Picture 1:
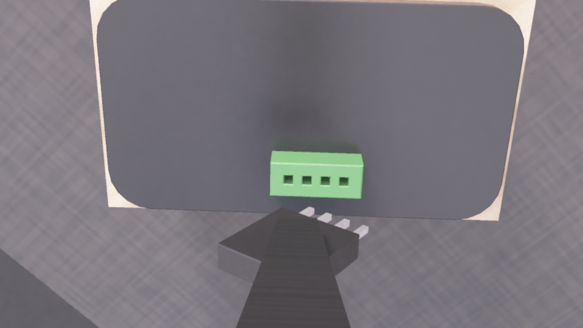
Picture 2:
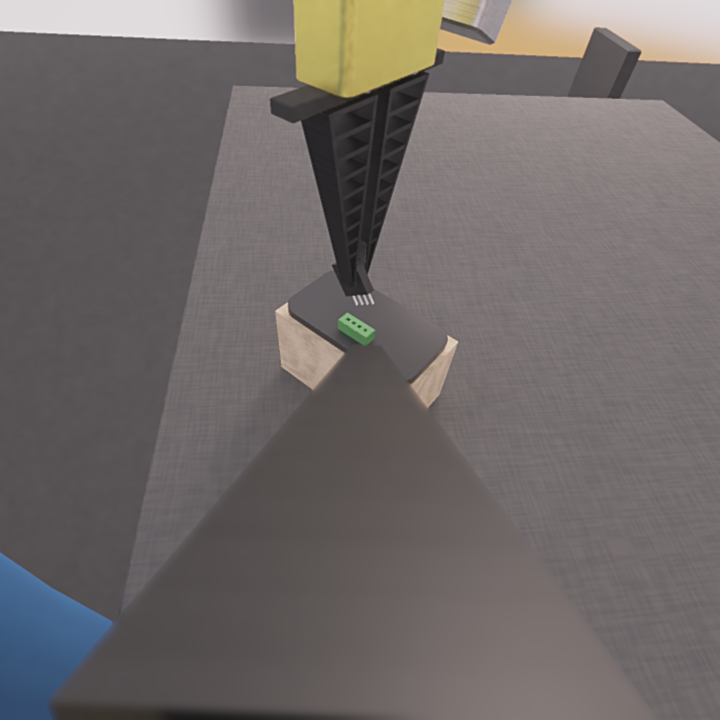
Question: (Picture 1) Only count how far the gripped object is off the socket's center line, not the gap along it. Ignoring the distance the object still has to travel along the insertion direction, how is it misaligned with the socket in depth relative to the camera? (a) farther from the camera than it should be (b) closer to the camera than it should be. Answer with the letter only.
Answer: a
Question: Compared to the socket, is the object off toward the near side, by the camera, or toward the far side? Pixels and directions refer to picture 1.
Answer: Toward the far side, 0.6 mm.
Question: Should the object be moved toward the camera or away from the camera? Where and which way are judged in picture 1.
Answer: toward the camera
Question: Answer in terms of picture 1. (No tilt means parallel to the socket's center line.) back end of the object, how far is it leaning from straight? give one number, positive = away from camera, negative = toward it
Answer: -4.1°
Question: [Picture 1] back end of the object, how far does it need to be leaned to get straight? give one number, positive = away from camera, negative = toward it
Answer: +4.1°
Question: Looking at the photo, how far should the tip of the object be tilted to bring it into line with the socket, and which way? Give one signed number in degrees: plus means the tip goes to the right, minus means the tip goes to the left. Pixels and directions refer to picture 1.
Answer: -34.6°
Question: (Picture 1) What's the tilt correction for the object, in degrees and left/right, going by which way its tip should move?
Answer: 34.6° left
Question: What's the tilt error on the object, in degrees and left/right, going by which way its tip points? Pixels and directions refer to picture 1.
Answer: 34.6° right
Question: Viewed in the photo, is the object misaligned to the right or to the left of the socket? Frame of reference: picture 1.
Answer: Right
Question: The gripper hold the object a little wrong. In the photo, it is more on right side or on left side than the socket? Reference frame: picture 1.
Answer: Right side
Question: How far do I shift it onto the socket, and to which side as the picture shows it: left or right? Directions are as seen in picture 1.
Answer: 4.9 mm to the left
